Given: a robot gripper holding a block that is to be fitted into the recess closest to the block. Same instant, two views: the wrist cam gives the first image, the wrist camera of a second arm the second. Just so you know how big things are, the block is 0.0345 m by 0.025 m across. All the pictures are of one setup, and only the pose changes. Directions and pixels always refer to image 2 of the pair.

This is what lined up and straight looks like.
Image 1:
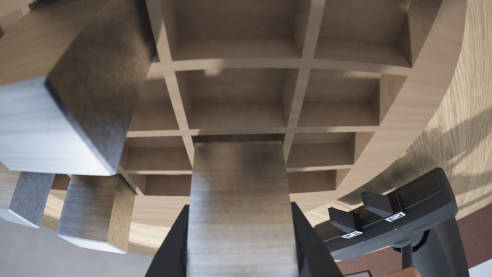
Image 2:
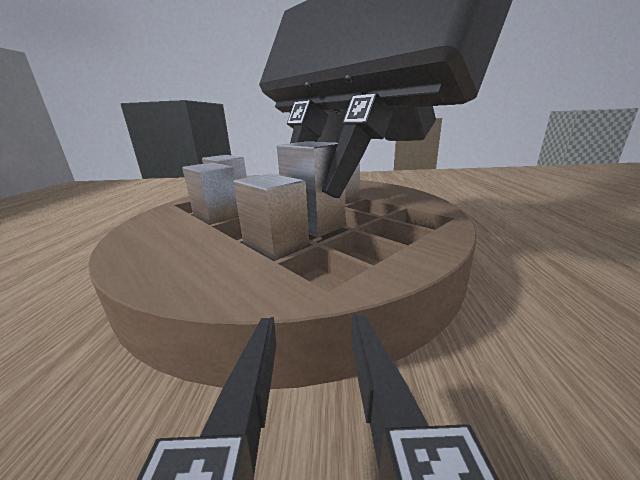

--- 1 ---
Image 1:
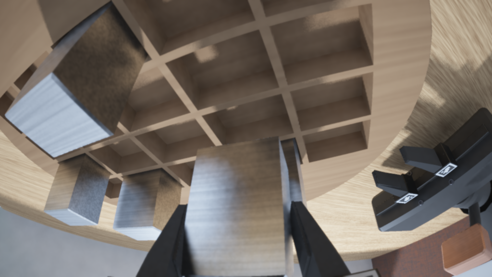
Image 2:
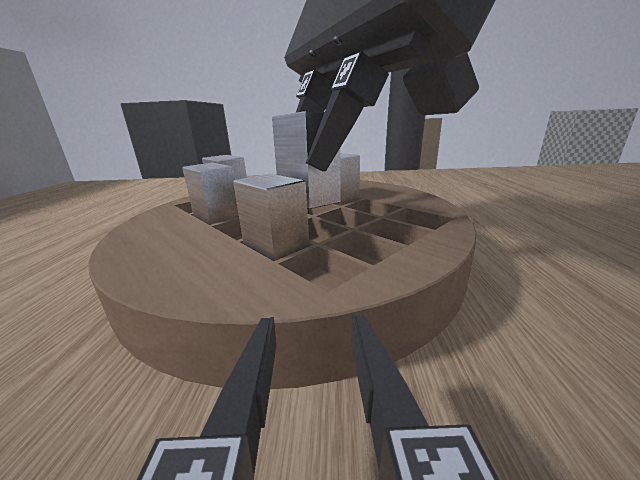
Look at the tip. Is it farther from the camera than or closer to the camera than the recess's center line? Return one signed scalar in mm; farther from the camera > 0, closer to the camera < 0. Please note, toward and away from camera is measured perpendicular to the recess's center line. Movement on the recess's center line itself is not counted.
2.0
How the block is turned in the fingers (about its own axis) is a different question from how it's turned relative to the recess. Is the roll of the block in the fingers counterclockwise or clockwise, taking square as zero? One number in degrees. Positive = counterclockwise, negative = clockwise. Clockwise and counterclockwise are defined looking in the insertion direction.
17
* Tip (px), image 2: (308, 202)
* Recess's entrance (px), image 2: (314, 228)

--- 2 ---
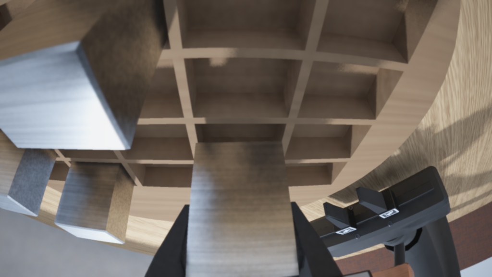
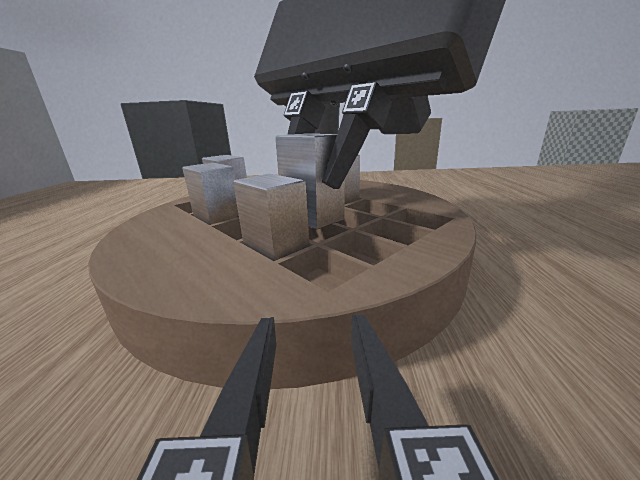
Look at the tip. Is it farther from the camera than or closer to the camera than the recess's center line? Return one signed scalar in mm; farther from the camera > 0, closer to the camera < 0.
-0.2
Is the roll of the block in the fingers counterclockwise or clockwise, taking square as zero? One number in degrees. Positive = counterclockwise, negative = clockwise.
0
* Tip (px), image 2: (312, 219)
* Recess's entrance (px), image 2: (314, 228)
